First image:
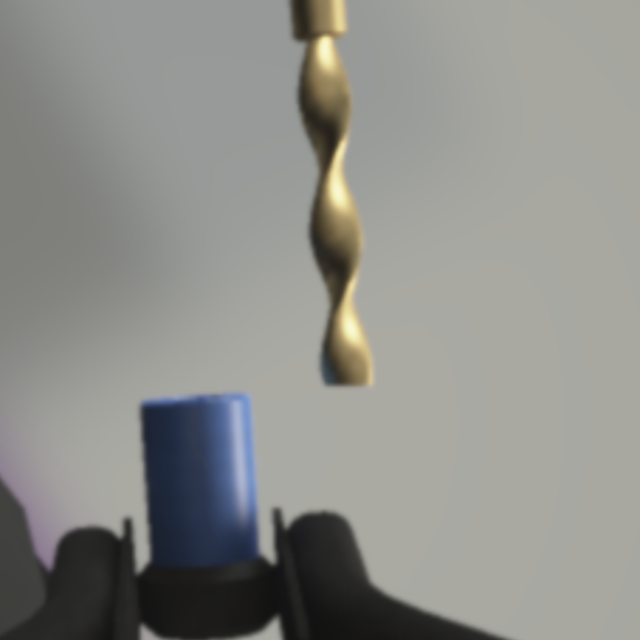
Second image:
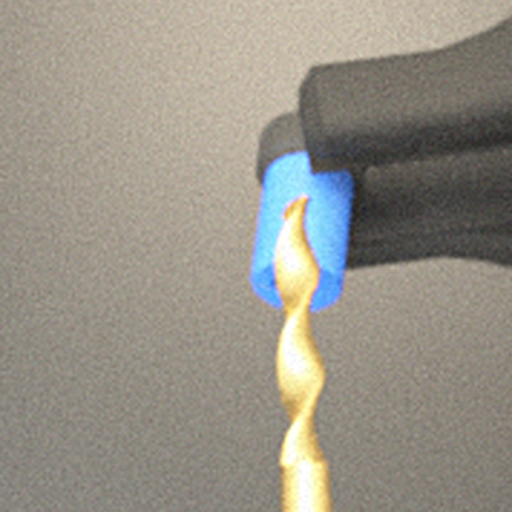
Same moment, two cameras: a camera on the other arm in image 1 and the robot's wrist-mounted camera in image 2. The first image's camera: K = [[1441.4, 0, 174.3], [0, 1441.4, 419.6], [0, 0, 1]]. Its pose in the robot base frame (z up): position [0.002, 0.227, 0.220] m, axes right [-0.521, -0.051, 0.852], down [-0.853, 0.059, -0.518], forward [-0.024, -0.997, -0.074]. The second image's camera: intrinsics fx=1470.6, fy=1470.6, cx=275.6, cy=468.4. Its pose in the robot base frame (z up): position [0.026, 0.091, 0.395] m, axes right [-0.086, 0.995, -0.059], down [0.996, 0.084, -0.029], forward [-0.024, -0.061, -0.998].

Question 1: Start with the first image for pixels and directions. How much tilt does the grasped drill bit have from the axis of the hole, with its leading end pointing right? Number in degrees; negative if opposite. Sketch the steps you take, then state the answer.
Leading end at (347, 384)
30 mm back along its center line: (323, 82)
If it were straight, that would be at (329, 85)
The difference has a component of 7.9 px left
At about 10.16 px/mm, that's 7.9 / 10.16 = 0.8 mm
Its tail end leans asin(0.8 / 30) = 2° that way, so its leading end points right
Final answer: 2
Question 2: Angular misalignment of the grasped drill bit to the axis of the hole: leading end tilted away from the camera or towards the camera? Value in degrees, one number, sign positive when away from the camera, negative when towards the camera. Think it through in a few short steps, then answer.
If it were straight, the grasped drill bit would be seen about 88° from end-on
It's seen about 81° from end-on
Its tail end leans 88 - 81 = 7° towards the camera, so its leading end points away from the camera
Final answer: 7
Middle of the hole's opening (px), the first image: (194, 397)
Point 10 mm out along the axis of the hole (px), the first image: (187, 299)
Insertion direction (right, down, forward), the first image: [0.07, 1.00, 0.06]
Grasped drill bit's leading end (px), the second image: (295, 207)
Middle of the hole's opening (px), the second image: (296, 285)
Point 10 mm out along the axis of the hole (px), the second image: (289, 352)
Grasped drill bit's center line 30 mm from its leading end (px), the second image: (303, 435)
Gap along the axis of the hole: 0.3 mm
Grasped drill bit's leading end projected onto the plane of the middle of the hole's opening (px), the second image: (296, 205)
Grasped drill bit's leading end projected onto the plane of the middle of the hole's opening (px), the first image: (347, 387)
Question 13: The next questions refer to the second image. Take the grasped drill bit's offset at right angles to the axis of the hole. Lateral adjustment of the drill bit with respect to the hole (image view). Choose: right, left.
Right
